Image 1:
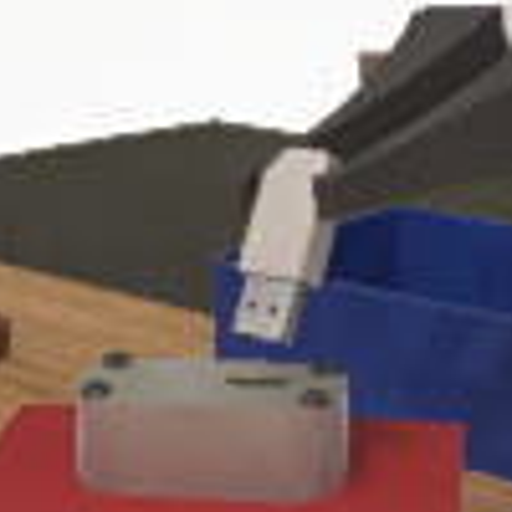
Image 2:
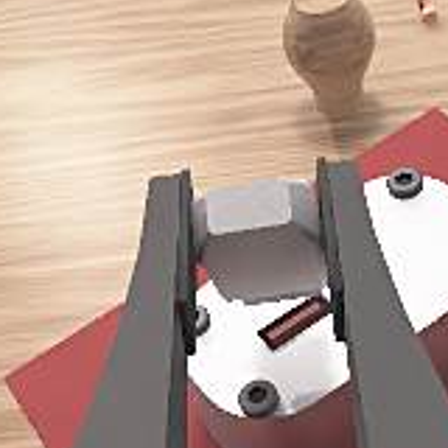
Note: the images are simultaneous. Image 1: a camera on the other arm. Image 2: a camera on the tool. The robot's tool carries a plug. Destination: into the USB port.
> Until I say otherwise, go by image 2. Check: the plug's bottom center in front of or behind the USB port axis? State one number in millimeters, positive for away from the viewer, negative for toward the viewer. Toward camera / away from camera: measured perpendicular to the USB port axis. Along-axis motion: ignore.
-0.4
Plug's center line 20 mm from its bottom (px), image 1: [288, 241]
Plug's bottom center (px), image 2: [282, 286]
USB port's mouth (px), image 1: [256, 382]
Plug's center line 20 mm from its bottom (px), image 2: [266, 249]
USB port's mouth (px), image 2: [296, 320]
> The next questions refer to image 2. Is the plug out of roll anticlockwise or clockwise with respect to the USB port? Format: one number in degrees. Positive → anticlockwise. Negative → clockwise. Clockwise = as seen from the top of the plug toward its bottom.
-31
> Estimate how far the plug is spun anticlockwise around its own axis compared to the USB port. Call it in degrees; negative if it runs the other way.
-31
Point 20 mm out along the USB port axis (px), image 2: [274, 236]
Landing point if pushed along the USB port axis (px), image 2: [292, 324]
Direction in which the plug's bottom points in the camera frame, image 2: [0.13, 0.30, 0.95]
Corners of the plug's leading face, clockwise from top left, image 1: [231, 330], [279, 340], [292, 345], [244, 335]
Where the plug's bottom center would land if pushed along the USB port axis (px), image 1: [261, 382]
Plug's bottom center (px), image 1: [261, 338]
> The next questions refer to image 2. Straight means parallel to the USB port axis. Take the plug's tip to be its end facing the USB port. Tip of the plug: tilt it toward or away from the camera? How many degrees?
Toward, 25°
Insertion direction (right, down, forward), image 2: [0.19, 0.67, 0.72]
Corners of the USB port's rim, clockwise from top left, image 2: [255, 332], [319, 290], [337, 308], [273, 352]
